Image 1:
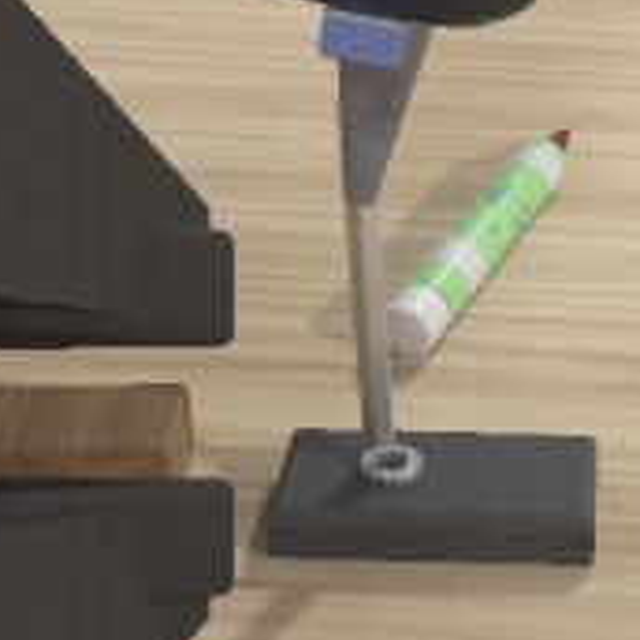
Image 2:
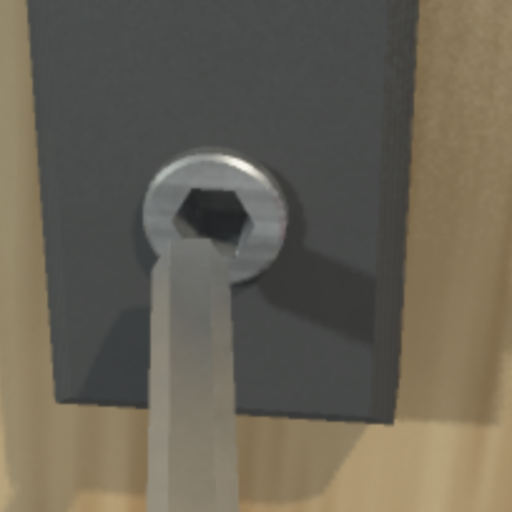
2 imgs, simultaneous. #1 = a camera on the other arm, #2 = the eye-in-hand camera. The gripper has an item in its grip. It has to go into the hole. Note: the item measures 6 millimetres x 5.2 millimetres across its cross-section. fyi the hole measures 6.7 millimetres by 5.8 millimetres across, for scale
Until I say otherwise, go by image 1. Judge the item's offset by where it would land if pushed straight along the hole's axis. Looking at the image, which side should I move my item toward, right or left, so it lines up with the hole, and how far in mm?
Right, 2 mm
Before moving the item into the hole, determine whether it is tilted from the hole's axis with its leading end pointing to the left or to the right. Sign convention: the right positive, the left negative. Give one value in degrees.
1
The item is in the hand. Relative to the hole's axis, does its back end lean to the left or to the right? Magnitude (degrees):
Left, 1°
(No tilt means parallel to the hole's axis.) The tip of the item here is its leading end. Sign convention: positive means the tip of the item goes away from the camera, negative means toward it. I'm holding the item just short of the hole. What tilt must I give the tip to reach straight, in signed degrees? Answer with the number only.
-8
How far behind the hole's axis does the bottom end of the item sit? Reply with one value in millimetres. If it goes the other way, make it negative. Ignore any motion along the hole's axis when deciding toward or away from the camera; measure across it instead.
2
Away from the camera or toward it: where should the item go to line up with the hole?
Toward it
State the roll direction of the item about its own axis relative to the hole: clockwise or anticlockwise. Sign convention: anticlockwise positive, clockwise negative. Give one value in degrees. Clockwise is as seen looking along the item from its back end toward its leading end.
1
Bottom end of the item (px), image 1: (379, 439)
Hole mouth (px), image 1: (390, 460)
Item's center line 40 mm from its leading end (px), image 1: (365, 253)
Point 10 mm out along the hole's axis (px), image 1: (388, 412)
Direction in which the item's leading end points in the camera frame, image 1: [-0.04, 0.76, 0.65]
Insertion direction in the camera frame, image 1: [-0.04, 0.85, 0.52]
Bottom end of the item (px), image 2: (190, 267)
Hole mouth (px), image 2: (213, 223)
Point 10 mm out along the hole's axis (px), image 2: (195, 285)
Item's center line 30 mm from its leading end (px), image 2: (192, 482)
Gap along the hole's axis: 4 mm
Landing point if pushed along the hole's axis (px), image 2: (197, 245)
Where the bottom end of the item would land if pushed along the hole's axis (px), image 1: (380, 456)
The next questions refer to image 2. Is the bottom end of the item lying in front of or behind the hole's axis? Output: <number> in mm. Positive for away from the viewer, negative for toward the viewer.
2
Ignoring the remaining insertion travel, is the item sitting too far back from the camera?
Yes.
